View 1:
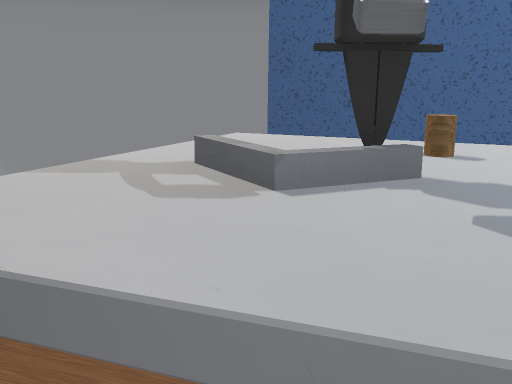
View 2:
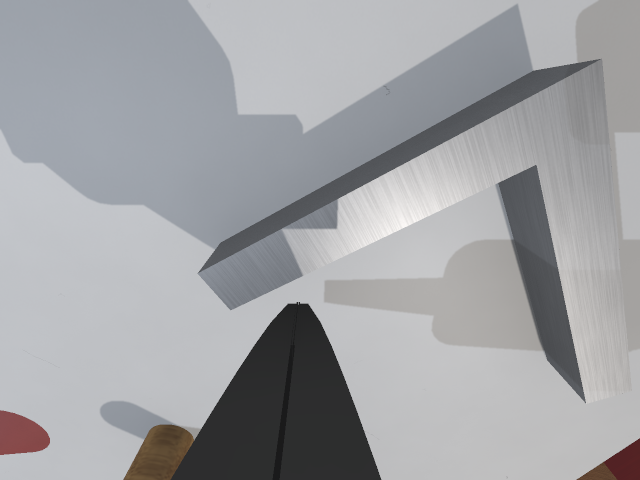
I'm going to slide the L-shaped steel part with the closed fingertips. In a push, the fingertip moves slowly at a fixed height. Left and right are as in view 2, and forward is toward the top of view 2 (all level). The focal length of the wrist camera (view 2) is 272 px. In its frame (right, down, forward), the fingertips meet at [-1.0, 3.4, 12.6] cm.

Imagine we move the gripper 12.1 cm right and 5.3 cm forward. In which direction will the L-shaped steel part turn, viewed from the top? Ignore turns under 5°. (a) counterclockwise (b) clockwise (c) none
c

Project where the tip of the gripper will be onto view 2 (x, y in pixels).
[616, 203]

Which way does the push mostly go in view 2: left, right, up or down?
right

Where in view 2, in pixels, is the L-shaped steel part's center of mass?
[475, 243]

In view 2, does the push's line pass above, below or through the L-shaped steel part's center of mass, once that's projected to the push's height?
Through it
